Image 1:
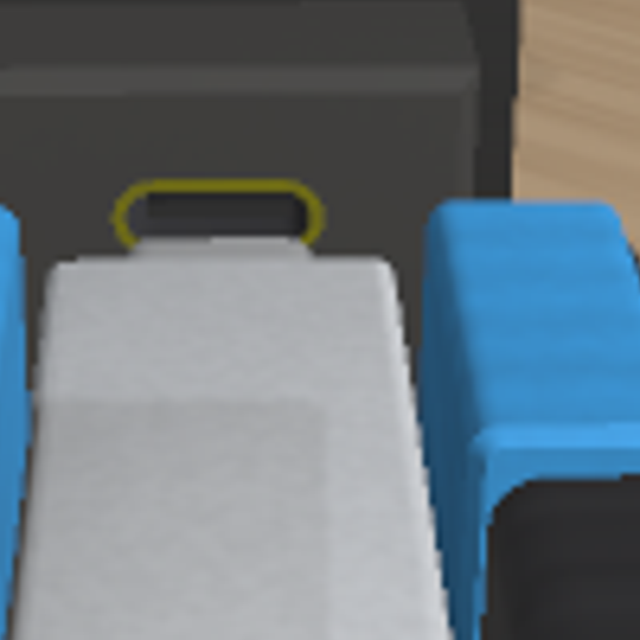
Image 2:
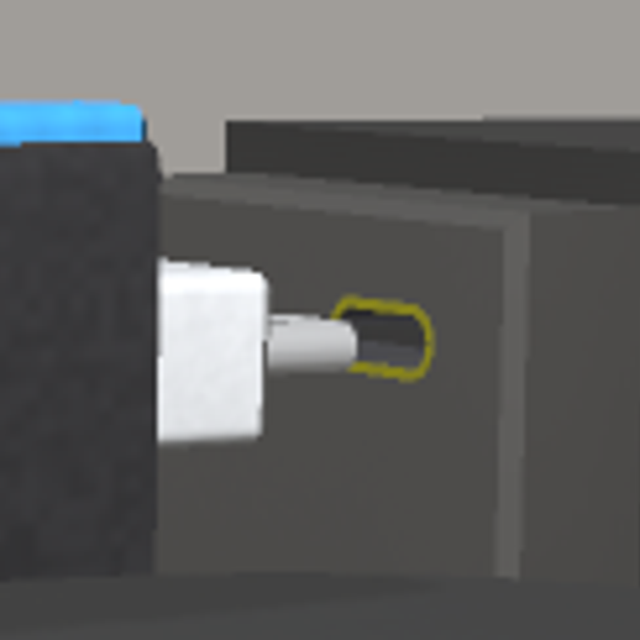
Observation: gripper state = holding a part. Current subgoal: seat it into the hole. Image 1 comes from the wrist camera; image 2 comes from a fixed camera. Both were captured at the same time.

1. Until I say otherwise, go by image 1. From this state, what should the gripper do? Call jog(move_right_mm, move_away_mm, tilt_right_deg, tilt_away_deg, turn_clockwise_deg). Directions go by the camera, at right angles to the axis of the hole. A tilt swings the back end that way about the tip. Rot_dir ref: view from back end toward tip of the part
jog(0.0, 0.0, 0, 1, 0)
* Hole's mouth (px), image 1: [218, 218]
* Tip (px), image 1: [219, 260]
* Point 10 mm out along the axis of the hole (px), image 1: [220, 331]
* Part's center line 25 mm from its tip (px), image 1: [225, 608]
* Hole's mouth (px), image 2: [381, 338]
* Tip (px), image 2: [316, 341]
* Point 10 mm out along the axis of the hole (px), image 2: [214, 347]
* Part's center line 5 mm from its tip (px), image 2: [232, 345]
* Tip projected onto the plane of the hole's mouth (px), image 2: [381, 338]
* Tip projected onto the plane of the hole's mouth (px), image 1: [218, 218]
